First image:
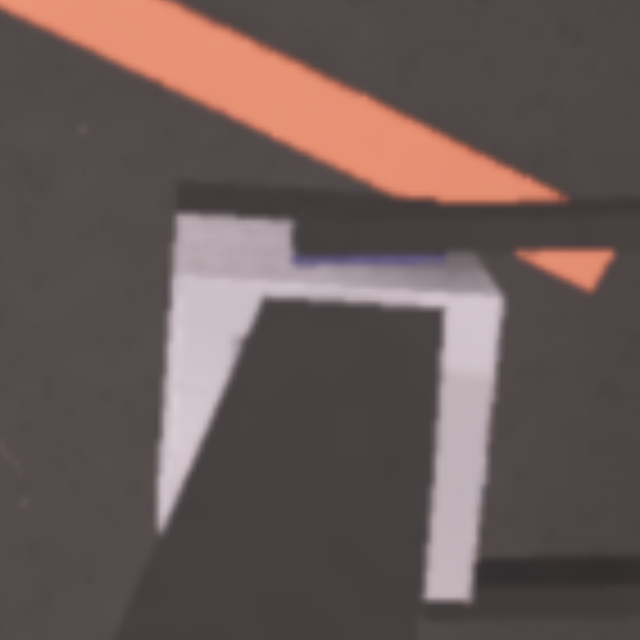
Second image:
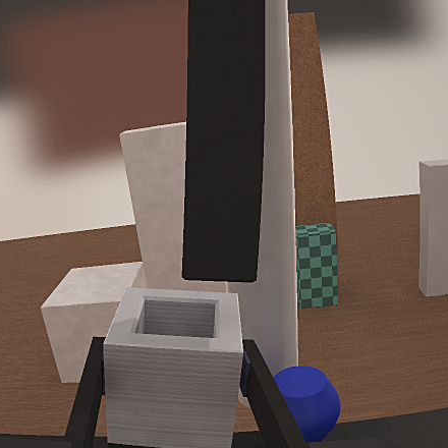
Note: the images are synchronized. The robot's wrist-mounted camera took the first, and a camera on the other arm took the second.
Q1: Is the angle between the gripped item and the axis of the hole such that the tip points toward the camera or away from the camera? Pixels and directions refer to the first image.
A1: Away
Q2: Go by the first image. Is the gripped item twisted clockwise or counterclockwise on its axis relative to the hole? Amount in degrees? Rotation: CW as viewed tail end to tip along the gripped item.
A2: Counterclockwise, 2°
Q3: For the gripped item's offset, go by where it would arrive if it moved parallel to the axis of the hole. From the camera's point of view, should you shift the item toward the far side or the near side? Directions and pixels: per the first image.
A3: The far side
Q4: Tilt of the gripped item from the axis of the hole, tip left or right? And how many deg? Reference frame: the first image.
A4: Right, 8°
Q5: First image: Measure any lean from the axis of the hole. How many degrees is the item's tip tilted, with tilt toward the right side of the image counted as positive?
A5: 8°
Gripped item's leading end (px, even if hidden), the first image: (350, 388)
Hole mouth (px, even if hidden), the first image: (329, 443)
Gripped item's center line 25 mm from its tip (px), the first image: (333, 464)
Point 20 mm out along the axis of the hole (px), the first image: (346, 506)
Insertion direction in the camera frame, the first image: [0.04, -0.24, 0.97]
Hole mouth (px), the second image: (177, 315)
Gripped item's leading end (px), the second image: (217, 273)
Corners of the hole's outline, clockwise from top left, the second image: (144, 297), (215, 301), (215, 336), (134, 331)
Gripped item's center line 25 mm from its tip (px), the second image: (221, 174)
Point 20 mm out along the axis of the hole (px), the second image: (180, 244)
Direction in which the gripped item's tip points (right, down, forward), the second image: [-0.02, 0.98, 0.21]
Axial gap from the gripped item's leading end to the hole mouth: 12.7 mm
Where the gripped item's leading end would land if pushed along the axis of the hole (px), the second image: (214, 317)
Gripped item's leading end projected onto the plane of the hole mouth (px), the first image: (339, 354)
